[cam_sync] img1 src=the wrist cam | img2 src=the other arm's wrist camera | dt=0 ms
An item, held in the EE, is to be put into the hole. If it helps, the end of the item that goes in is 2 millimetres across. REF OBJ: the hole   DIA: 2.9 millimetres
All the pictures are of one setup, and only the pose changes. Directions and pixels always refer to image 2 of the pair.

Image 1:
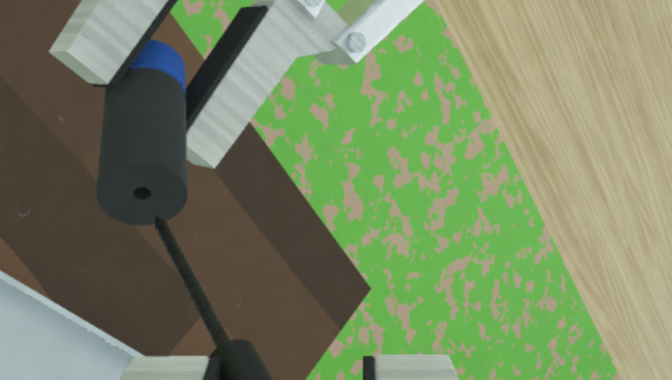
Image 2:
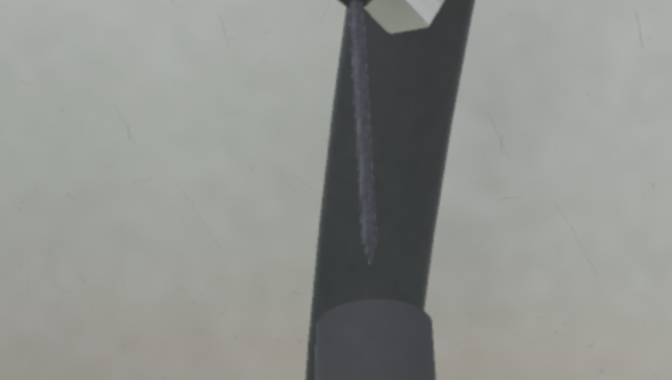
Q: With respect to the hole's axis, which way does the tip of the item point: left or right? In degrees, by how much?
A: 1° right
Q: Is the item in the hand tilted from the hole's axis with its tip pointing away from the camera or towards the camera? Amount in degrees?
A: 21° away
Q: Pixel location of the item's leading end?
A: (370, 264)
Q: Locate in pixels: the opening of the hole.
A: (374, 327)
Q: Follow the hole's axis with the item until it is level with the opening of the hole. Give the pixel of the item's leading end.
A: (371, 315)
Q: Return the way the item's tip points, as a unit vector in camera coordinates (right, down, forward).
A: [0.07, 0.99, -0.15]

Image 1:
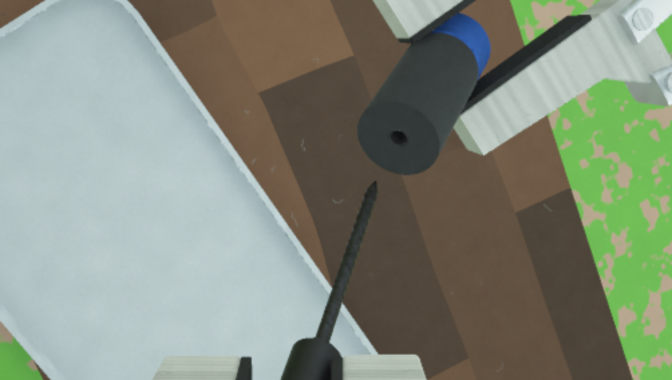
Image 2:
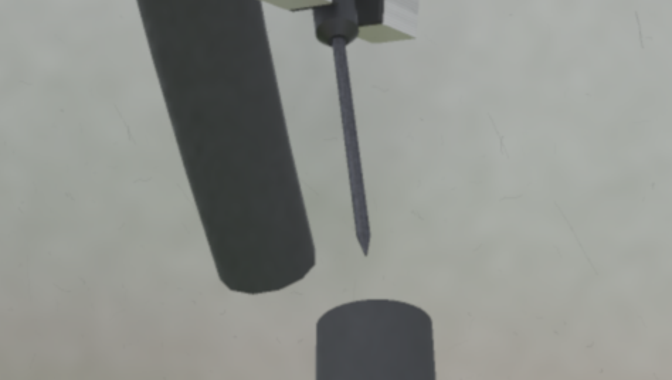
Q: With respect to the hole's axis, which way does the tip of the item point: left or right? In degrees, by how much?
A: 5° right
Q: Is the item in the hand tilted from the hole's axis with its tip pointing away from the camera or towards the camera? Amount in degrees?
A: 7° away
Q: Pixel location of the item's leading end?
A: (366, 255)
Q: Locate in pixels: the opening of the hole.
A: (374, 327)
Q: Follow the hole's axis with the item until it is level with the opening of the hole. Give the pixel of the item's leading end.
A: (368, 329)
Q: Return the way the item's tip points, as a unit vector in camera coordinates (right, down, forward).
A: [0.15, 0.91, -0.39]

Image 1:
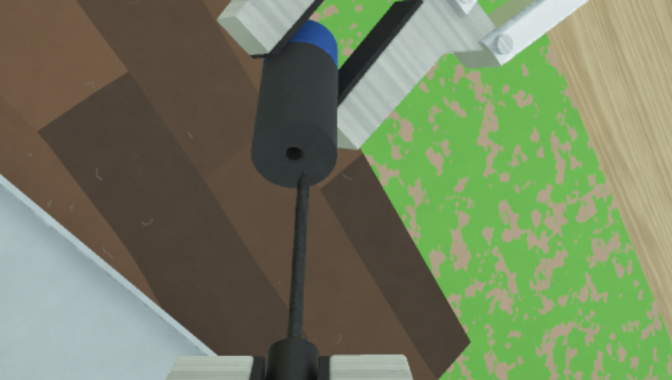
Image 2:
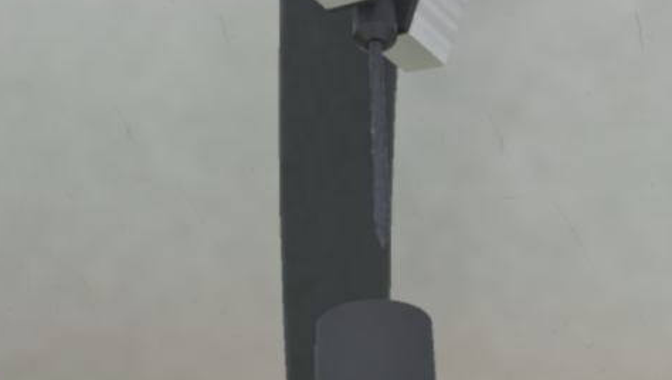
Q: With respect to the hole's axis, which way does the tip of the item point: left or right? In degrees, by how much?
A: 0°
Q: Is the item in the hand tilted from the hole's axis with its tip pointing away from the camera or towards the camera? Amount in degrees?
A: 0°
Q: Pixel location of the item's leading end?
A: (383, 248)
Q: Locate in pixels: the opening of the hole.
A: (374, 327)
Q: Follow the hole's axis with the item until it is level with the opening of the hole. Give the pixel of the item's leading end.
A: (385, 311)
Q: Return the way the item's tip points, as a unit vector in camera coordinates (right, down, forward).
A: [0.06, 0.86, -0.50]

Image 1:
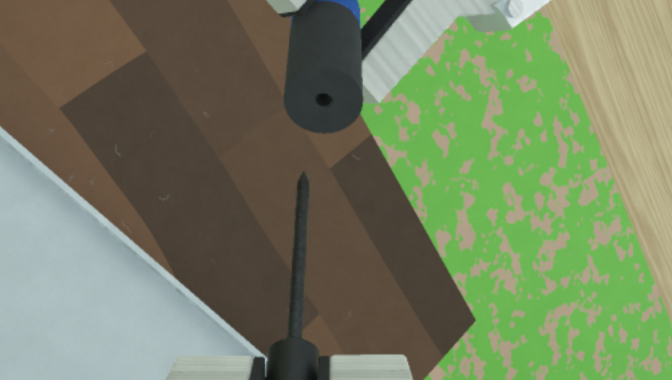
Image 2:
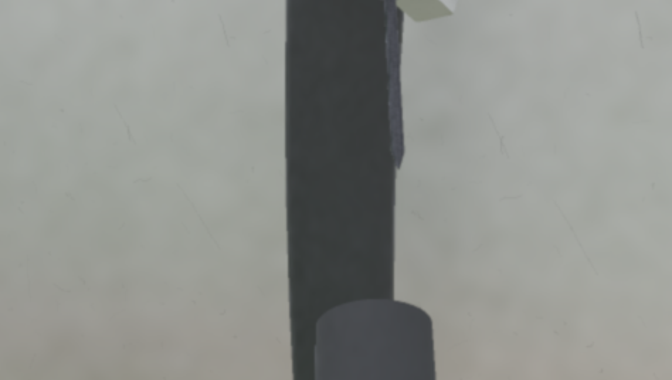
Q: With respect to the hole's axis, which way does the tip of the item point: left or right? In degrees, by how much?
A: 0°
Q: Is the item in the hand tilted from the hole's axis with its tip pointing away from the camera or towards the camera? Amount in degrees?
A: 0°
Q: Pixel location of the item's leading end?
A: (398, 168)
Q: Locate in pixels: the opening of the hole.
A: (374, 327)
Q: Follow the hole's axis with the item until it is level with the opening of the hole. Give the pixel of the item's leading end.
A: (406, 326)
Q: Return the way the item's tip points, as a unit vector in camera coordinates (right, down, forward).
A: [0.06, 0.86, -0.50]
